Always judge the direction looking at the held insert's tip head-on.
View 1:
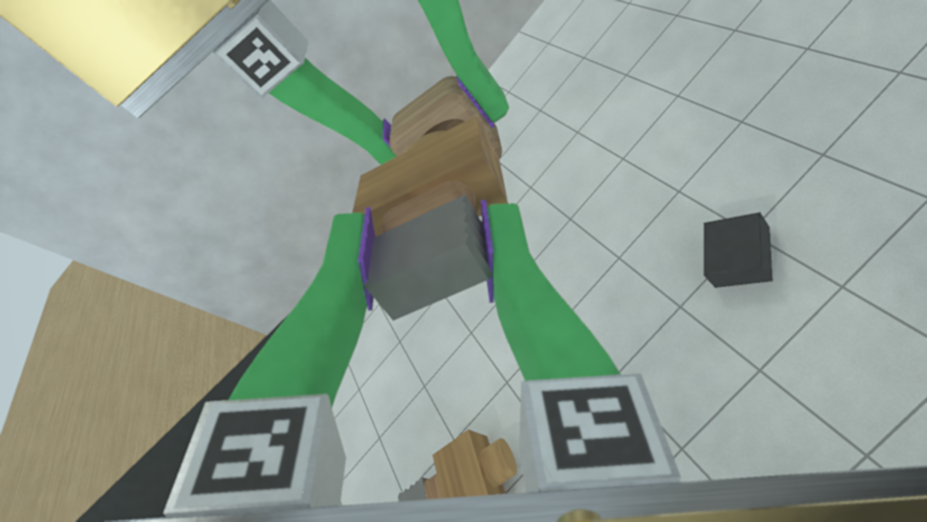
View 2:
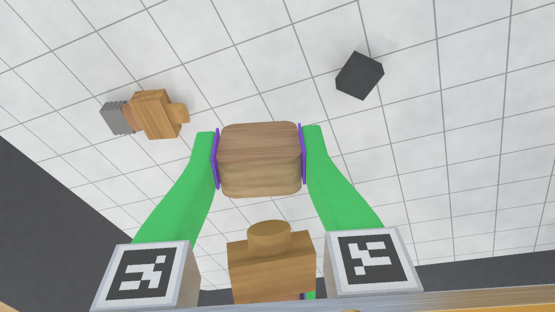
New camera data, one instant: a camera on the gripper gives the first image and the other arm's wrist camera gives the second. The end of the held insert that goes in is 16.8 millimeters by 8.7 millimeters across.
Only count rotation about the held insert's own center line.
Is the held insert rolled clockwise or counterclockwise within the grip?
Clockwise
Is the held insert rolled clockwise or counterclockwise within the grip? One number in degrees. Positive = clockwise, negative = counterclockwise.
+25
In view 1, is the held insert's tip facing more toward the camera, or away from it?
Away
